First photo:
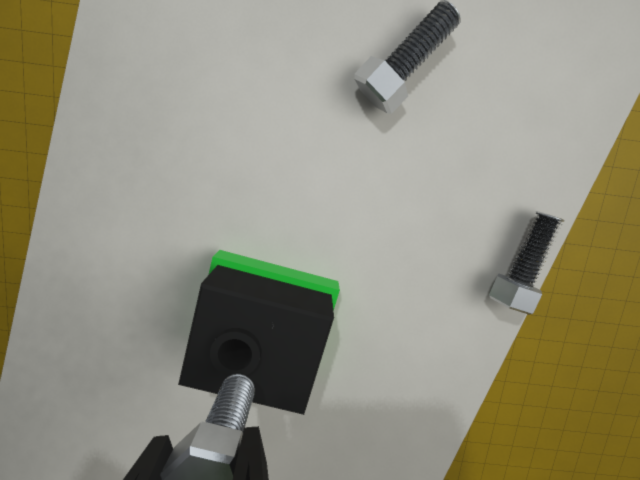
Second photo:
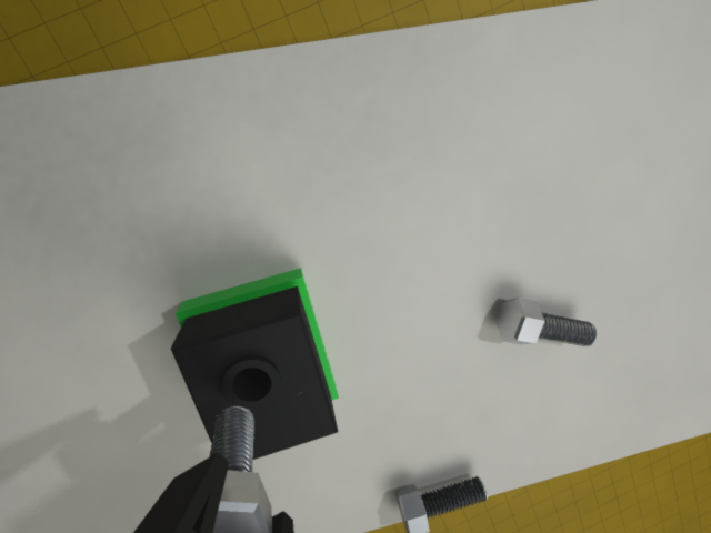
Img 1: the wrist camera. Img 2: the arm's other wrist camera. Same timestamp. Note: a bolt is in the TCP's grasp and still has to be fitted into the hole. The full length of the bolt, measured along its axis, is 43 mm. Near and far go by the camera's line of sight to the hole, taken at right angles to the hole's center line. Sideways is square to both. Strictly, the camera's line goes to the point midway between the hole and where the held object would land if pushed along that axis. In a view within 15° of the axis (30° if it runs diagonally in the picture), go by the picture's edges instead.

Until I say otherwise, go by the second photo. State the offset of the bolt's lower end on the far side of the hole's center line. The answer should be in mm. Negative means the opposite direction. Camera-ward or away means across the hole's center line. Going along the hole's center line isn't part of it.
+7.0

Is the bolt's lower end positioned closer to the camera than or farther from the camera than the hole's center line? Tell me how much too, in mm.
Farther, 7.0 mm

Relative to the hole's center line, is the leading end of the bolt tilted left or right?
Left

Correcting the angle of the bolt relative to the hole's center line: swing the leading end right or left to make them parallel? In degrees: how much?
Right, 2 degrees

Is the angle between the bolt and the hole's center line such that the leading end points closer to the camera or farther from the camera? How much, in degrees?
Farther, 2 degrees

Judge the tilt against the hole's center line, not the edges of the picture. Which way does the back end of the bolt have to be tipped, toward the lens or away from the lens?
Away from the lens

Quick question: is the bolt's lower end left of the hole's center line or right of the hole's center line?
Left
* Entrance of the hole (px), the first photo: (234, 354)
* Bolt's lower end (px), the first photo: (238, 388)
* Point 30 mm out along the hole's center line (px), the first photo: (213, 406)
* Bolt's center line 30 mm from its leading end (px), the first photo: (216, 450)
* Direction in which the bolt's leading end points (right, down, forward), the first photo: [-0.01, -0.17, 0.99]
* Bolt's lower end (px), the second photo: (234, 421)
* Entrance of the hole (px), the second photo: (251, 384)
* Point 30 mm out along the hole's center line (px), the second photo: (245, 447)
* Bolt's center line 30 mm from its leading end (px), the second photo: (227, 496)
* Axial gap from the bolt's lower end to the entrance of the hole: 10.1 mm
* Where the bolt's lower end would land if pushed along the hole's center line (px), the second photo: (237, 402)
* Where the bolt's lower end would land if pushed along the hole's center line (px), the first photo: (243, 372)

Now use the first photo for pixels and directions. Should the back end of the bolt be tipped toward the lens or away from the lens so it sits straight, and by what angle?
Away from the lens, 2°

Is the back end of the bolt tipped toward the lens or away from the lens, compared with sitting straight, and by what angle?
Toward the lens, 2°
